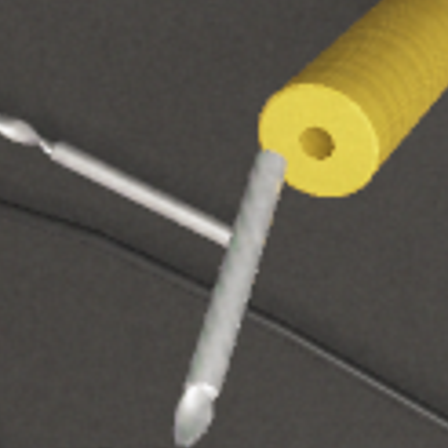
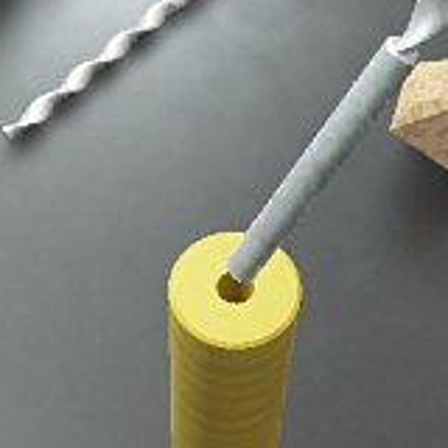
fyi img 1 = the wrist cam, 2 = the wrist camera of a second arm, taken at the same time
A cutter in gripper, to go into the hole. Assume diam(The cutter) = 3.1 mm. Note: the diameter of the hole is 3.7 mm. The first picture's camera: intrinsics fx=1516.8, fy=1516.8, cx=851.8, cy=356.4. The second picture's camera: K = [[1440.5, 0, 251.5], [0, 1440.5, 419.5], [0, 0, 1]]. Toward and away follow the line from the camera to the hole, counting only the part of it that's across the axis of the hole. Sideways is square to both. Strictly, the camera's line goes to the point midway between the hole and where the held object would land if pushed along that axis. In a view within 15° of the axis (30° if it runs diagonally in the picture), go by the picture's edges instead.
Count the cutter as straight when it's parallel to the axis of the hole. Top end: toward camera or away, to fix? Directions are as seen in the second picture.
toward
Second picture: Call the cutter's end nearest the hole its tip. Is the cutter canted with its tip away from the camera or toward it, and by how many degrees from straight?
Tip toward the camera, 18.9°
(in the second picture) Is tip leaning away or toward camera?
toward
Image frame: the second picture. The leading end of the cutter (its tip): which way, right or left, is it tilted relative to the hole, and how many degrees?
Left, 25.6°
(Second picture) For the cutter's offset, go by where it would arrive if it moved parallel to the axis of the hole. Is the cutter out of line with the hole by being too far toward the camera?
Yes
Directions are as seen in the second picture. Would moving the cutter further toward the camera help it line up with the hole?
No
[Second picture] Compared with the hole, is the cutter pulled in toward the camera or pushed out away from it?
Pulled in
